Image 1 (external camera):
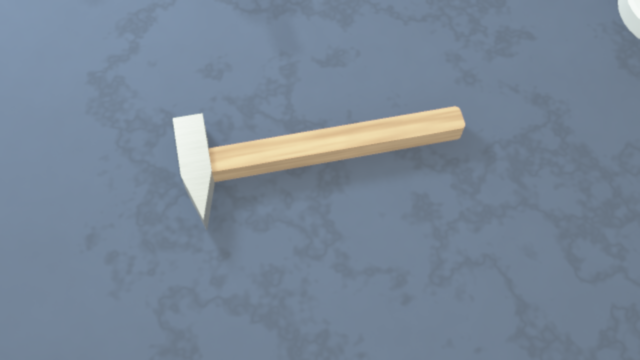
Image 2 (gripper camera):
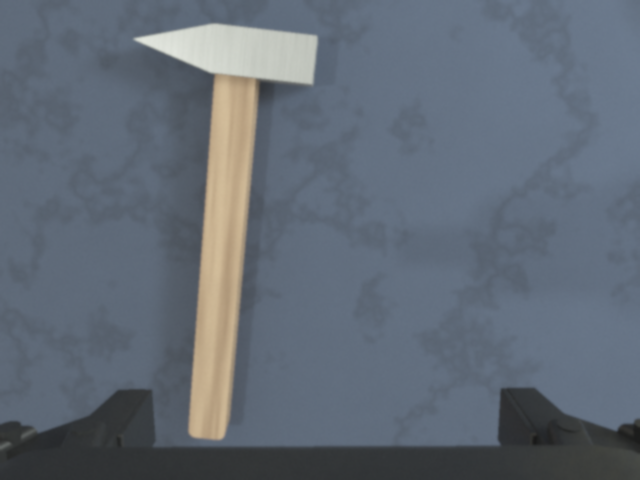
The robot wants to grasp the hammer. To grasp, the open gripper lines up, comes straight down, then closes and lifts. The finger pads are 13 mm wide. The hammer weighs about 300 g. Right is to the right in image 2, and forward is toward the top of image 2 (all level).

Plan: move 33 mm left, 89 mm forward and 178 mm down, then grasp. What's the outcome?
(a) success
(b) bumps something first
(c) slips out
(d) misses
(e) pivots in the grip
a
